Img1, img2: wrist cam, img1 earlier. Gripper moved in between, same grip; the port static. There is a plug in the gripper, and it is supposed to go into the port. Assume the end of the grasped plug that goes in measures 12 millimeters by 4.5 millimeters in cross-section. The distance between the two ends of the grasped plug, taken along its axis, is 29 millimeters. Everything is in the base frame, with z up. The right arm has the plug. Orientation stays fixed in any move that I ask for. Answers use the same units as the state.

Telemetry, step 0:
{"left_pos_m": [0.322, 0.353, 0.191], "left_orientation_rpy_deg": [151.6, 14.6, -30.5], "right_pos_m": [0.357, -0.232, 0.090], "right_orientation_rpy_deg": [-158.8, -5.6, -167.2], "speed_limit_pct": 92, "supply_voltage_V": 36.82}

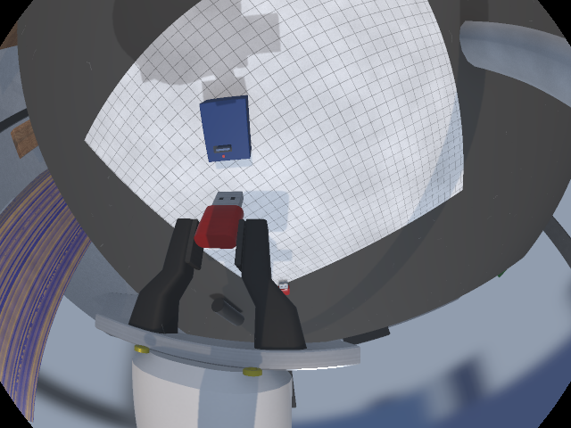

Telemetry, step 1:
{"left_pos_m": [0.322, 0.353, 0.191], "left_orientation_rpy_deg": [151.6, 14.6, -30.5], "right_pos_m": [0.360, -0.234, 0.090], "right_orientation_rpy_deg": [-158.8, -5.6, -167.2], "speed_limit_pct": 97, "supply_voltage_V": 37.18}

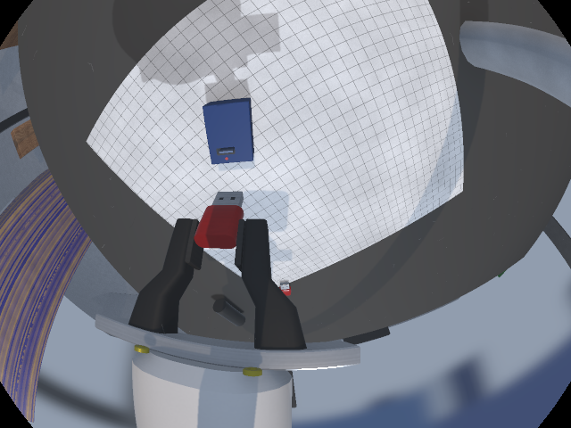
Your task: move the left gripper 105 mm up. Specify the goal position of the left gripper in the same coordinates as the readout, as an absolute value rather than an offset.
[0.322, 0.353, 0.296]
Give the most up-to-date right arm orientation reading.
[-158.8, -5.6, -167.2]
